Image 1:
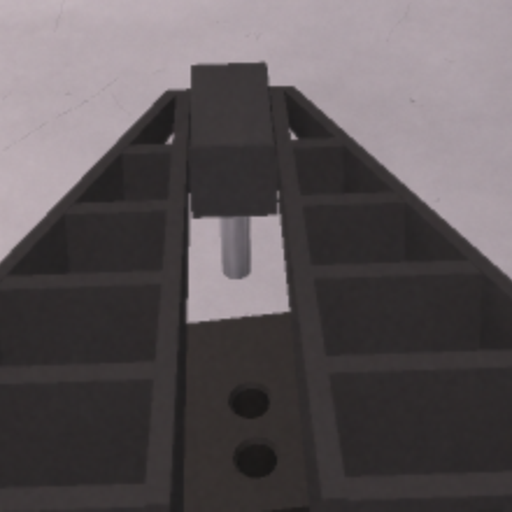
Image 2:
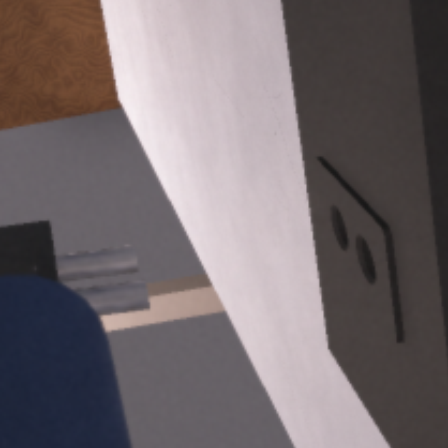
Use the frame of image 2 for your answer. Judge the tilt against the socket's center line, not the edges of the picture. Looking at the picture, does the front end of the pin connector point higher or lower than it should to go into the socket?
lower

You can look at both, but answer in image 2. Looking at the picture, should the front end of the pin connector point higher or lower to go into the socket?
higher

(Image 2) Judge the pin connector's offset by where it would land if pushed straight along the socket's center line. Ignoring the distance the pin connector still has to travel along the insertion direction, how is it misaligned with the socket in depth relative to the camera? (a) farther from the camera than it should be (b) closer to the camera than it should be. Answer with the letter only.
a

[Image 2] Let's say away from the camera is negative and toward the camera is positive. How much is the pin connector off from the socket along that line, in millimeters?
-1.3 mm

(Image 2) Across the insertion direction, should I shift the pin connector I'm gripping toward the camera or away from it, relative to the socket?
I should shift it toward the camera.

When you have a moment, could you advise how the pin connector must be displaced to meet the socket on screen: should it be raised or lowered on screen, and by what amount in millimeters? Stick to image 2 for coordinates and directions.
Lowered, 0.7 mm

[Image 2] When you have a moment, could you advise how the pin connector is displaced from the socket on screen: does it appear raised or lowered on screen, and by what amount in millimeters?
Raised, 0.7 mm
